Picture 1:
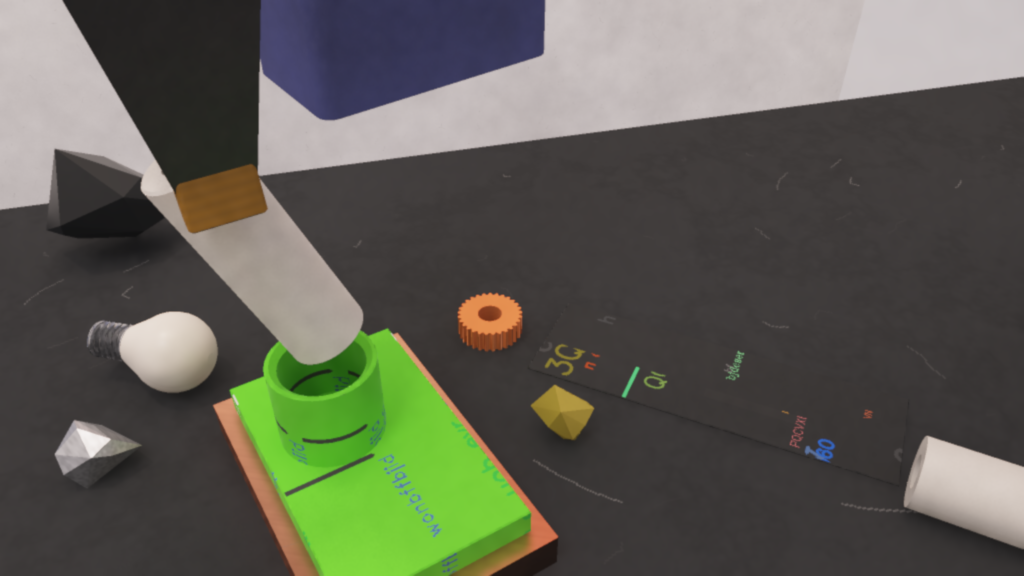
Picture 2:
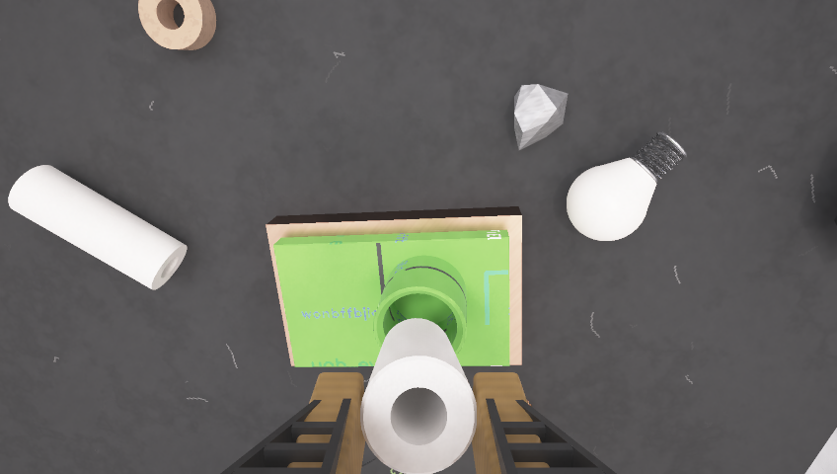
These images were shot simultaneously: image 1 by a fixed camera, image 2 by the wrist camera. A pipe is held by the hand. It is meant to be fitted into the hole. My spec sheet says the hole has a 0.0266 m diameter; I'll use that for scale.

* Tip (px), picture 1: [327, 331]
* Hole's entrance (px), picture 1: [320, 359]
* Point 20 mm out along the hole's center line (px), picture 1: [310, 307]
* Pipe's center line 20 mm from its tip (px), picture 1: [289, 286]
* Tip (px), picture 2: [416, 353]
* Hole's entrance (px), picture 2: [419, 329]
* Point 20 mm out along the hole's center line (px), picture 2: [413, 362]
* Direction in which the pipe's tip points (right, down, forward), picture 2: [-0.01, 0.05, 1.00]
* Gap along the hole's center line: 9.7 mm
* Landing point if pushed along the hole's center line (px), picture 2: [419, 338]
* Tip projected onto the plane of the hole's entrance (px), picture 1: [331, 356]

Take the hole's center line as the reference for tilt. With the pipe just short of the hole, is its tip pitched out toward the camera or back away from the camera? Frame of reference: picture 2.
Back away from the camera

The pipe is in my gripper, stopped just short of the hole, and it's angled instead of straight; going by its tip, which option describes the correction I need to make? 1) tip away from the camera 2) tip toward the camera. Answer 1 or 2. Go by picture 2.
2

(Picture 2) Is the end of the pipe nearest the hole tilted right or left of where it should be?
left

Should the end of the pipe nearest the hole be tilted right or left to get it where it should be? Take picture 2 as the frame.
right

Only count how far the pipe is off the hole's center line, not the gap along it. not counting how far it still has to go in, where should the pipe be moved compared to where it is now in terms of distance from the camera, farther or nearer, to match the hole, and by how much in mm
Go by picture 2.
nearer, 3.3 mm

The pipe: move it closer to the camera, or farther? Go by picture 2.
Closer

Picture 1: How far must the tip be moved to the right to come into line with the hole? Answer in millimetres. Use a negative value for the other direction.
-3.3
